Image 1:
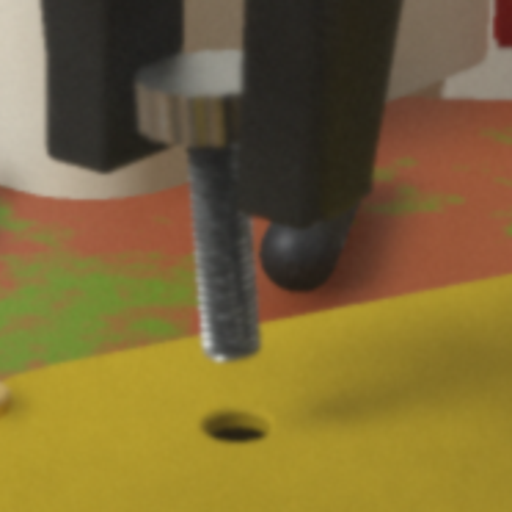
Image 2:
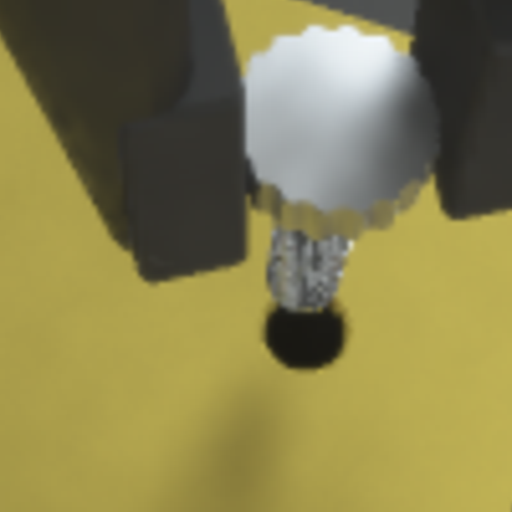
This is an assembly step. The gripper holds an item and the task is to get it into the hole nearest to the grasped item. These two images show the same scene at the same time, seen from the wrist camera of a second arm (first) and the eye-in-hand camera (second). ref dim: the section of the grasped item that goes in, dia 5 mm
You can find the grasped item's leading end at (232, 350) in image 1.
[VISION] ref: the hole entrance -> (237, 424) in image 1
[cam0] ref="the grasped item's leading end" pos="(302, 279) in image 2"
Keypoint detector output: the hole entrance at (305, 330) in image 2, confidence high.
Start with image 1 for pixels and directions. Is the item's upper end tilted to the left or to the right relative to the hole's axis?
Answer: Left

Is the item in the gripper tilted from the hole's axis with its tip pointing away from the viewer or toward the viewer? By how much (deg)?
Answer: 0 degrees

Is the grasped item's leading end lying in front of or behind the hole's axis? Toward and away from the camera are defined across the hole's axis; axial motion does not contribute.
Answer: In front

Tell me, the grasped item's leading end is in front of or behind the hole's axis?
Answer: In front
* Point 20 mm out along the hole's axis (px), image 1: (236, 205)
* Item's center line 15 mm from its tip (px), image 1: (219, 181)
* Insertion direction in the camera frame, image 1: [-0.01, 0.91, 0.41]
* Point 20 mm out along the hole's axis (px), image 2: (320, 226)
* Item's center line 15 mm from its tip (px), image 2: (322, 184)
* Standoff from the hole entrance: 7.6 mm
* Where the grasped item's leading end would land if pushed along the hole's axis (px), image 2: (297, 315)
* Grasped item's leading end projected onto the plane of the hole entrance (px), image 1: (232, 430)

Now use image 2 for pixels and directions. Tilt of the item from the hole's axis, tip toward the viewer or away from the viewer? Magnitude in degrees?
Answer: 3 degrees toward

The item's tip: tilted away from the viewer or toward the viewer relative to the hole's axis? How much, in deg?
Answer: 3 degrees toward
